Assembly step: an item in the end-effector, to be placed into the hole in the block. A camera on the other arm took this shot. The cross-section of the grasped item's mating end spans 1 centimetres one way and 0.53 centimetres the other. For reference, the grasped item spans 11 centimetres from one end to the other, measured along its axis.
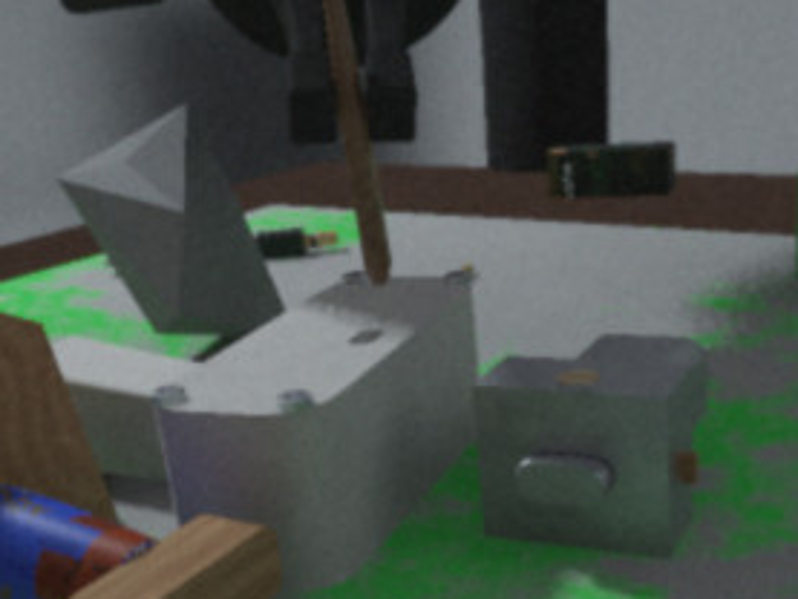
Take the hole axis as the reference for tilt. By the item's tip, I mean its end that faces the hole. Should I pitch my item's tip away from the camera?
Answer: Yes.
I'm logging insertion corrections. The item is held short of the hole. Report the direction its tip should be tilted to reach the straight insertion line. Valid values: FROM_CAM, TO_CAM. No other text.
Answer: FROM_CAM
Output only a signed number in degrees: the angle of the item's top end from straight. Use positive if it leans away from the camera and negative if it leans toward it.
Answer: 3
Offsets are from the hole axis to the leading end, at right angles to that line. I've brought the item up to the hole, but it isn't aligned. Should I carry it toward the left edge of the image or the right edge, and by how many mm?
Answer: The left edge, 4.6 mm
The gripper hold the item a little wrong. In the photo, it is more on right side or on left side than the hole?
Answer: Right side
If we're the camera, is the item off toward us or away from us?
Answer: away from us
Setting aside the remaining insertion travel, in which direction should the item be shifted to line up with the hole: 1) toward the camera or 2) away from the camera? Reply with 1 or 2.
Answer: 1
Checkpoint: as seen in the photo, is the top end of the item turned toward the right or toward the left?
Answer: left
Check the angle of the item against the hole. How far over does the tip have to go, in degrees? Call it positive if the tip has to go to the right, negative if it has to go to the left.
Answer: -3°
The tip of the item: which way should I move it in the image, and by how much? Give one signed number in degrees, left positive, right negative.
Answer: 3°
